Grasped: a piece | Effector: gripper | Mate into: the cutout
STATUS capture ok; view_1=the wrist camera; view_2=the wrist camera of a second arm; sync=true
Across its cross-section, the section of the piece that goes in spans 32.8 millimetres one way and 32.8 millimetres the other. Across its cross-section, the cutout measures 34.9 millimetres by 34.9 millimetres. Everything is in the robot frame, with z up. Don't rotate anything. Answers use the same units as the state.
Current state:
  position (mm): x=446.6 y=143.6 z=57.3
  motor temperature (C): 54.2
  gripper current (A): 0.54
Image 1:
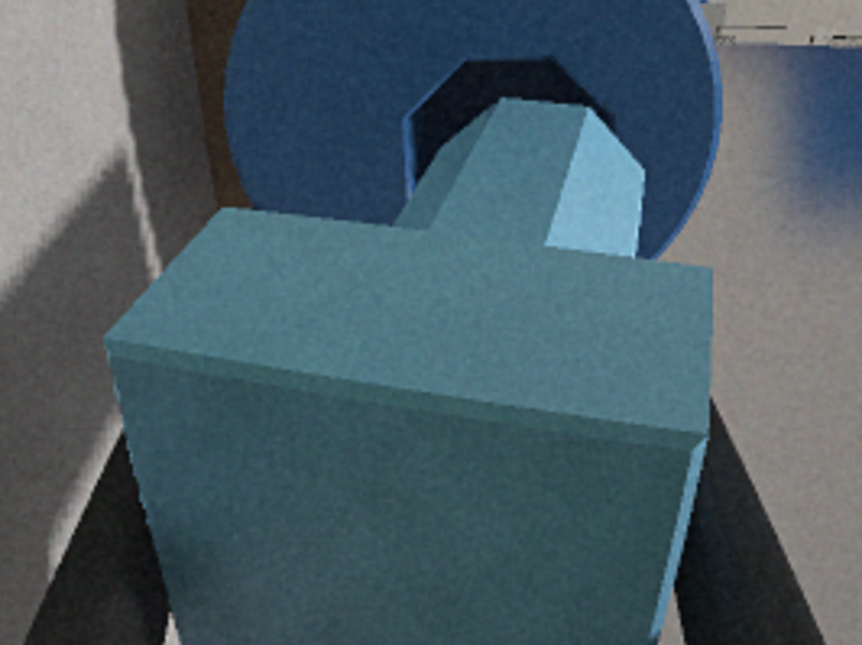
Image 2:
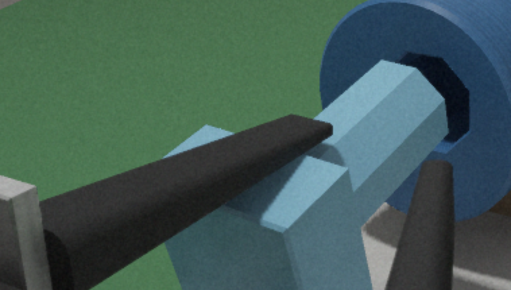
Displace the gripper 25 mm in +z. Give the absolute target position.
x=446.6 y=143.6 z=82.3
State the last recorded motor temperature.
54.2 C
